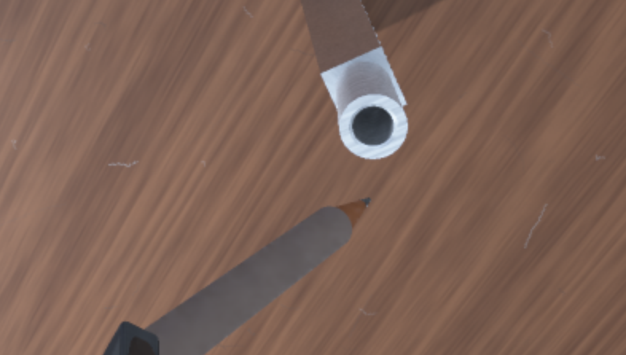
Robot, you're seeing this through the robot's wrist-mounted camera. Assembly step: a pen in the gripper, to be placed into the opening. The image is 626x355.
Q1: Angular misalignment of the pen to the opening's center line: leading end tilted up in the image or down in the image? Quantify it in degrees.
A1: up, 1.3 deg

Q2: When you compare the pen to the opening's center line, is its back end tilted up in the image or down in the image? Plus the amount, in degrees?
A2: down, 1.3 deg

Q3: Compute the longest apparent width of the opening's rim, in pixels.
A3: 42 px

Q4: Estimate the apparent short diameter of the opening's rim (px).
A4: 39 px

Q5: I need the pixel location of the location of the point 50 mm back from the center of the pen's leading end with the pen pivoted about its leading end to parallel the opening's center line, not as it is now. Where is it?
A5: (382, 270)

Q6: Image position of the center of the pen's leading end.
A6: (369, 199)

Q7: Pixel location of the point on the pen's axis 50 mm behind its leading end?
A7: (283, 261)

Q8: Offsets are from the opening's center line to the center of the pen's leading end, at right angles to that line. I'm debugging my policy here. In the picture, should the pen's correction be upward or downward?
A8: Upward

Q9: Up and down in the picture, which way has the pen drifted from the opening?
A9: Down

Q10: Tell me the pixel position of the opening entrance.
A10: (373, 126)

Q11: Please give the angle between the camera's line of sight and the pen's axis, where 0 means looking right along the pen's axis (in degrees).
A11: 27.0 deg

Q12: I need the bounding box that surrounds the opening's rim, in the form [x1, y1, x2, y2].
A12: [352, 106, 394, 146]

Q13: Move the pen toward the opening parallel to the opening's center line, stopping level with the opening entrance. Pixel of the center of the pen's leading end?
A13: (362, 161)

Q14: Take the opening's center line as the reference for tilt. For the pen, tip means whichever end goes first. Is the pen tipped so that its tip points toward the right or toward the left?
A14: Its tip points toward the right.

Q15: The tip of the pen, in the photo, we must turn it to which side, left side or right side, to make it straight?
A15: left
